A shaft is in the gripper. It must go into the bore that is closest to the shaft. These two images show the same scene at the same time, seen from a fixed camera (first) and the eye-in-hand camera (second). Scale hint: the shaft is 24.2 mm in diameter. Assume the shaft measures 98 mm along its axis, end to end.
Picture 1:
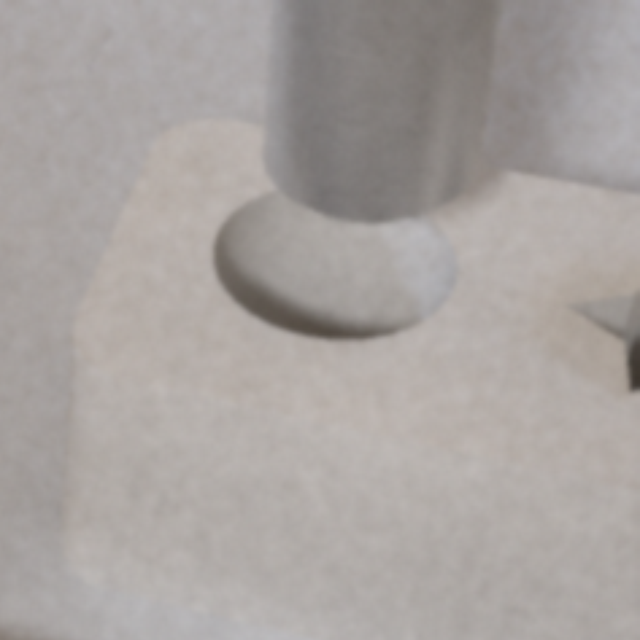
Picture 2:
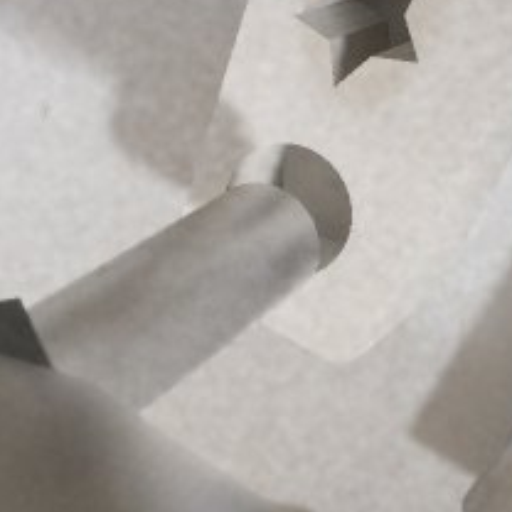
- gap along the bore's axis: 19 mm
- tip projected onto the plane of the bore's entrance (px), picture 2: (312, 212)
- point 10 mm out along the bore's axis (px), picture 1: (345, 194)
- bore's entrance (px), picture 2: (284, 212)
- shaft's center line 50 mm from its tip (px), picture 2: (107, 345)
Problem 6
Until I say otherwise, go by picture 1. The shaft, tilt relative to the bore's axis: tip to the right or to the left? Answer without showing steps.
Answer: right
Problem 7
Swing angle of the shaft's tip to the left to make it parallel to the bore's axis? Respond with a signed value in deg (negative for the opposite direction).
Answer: 3
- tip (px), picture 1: (368, 167)
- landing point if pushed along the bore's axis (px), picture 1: (346, 292)
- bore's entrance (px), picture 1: (334, 259)
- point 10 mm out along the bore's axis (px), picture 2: (260, 225)
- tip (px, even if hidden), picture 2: (266, 239)
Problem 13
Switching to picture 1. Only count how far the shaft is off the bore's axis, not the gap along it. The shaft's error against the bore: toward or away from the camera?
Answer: Toward
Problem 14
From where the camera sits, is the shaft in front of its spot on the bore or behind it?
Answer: in front
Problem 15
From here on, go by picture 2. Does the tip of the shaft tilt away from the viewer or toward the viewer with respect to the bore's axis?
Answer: toward
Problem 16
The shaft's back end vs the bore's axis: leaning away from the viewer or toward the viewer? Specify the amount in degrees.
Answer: away, 2°
